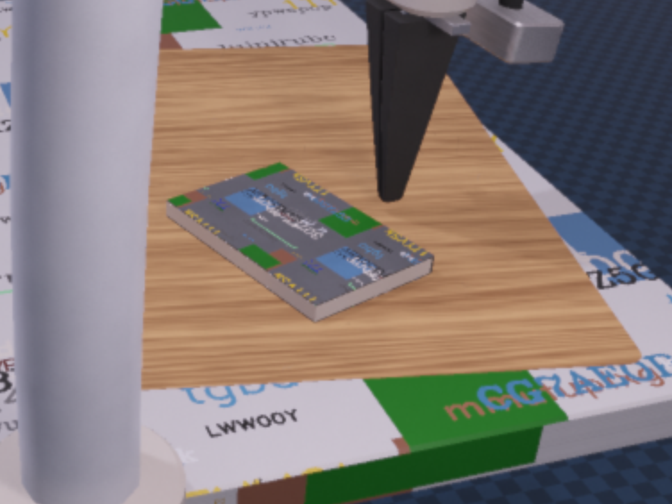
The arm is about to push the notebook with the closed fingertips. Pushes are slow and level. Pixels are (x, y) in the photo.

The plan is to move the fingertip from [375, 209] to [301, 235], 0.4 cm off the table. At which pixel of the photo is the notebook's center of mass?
[295, 235]

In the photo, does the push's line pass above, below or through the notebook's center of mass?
Through it

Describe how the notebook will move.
It slides along with almost no turn.
